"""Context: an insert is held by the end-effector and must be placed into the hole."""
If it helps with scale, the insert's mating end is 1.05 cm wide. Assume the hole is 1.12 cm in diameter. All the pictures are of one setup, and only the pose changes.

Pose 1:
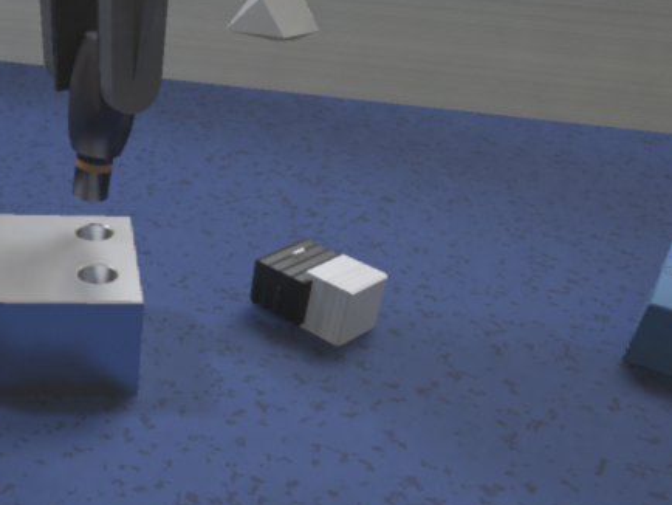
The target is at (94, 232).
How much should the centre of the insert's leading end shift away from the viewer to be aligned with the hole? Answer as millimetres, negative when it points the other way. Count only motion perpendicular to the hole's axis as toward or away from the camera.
-1
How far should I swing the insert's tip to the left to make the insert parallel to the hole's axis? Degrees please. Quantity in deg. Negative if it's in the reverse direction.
-6.5

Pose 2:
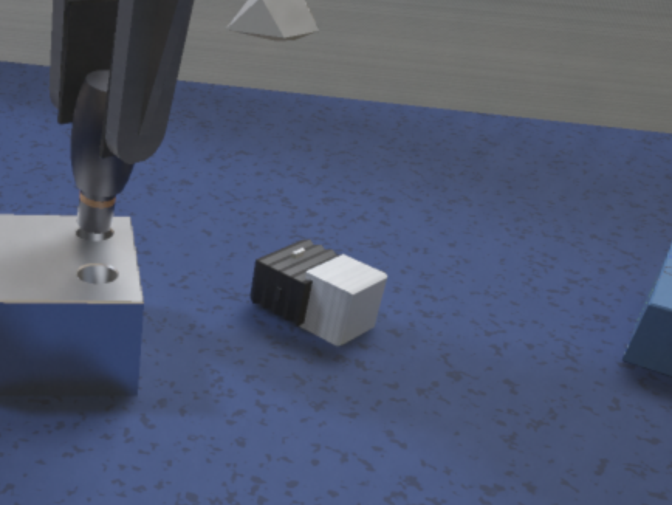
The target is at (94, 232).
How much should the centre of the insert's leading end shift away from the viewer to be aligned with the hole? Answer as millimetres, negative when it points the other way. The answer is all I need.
0
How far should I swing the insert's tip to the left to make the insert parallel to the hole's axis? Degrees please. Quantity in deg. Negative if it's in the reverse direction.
-5.1

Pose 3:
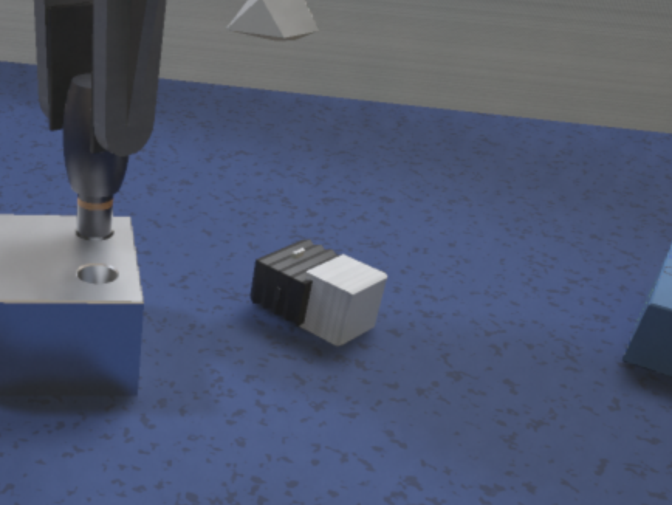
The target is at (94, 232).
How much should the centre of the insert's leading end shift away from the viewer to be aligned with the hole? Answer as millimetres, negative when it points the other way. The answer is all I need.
0
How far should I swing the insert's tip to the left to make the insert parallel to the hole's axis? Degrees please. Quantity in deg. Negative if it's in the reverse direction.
0.0

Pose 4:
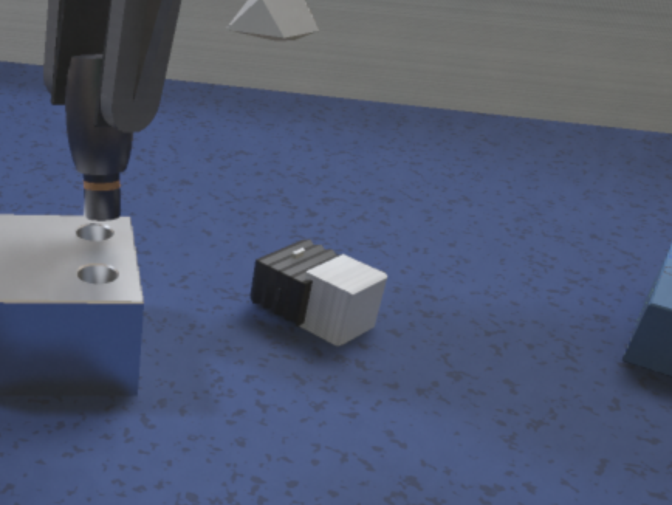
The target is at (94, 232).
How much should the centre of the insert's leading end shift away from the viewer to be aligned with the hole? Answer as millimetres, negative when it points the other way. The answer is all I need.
+3
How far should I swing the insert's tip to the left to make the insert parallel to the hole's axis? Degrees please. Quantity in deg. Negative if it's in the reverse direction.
+3.4

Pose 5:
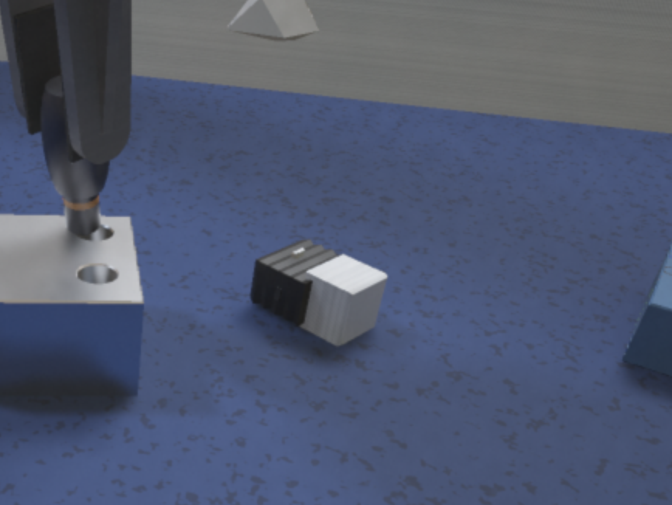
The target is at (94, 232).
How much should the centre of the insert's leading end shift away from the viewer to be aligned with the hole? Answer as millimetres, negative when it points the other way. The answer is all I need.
-2
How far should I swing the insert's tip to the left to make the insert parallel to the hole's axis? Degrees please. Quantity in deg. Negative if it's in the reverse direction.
+4.8

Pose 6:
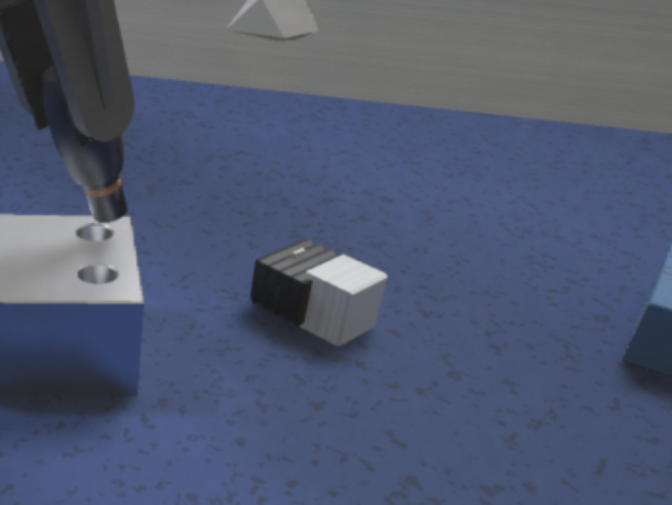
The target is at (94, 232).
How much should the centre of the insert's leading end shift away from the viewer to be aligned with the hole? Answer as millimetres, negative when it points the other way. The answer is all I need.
+2
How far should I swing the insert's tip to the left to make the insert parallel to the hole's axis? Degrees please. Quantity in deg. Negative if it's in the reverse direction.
+16.6

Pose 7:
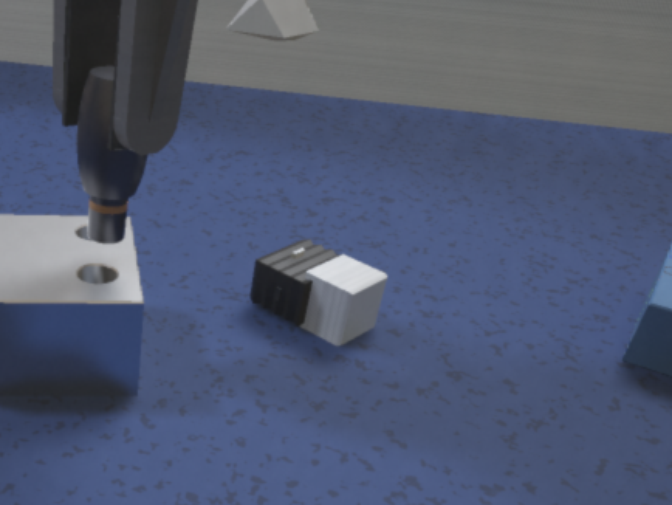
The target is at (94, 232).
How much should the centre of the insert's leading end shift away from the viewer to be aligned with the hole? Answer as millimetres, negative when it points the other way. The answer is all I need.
+18
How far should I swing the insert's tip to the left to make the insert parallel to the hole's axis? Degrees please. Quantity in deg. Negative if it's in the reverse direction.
-2.3

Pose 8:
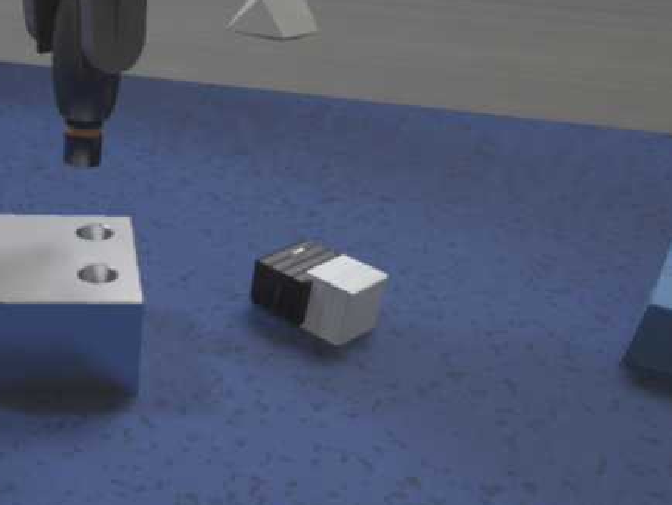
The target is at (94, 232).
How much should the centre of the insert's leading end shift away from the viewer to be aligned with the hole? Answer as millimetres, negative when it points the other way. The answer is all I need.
0
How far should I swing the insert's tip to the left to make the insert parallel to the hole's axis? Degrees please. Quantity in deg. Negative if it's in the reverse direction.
-1.9
